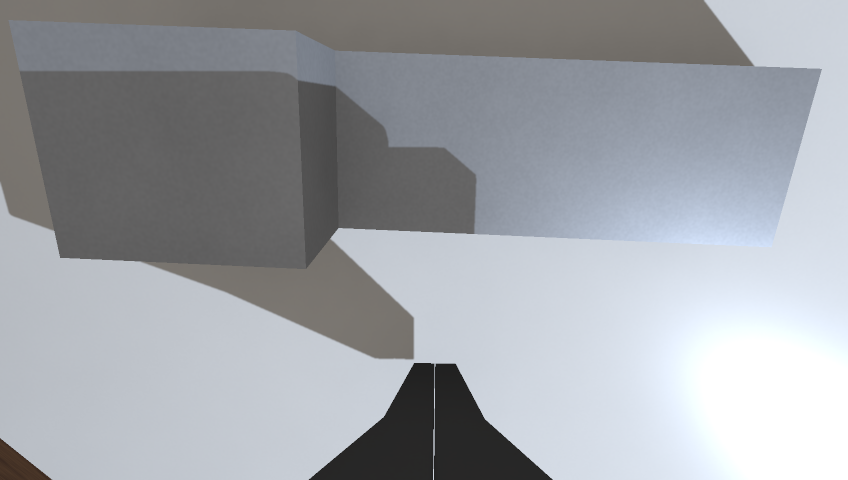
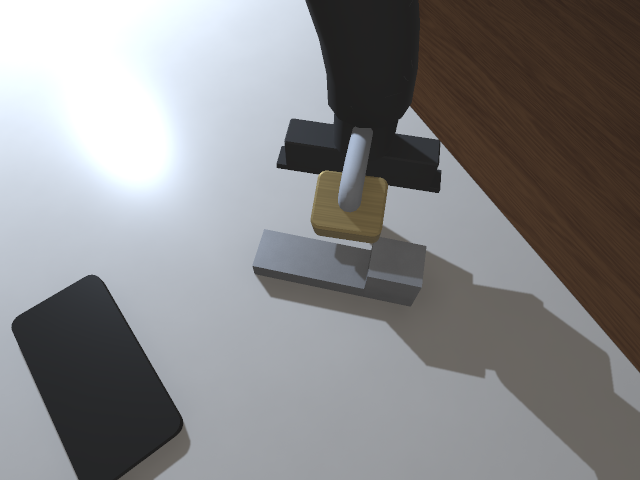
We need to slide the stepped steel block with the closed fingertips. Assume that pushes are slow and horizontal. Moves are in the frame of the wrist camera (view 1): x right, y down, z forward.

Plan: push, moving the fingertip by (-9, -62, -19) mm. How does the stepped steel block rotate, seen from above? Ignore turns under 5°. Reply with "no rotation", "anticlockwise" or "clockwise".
no rotation

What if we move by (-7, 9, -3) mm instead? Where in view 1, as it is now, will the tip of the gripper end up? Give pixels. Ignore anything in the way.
(408, 421)

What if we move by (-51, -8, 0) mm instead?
(246, 355)
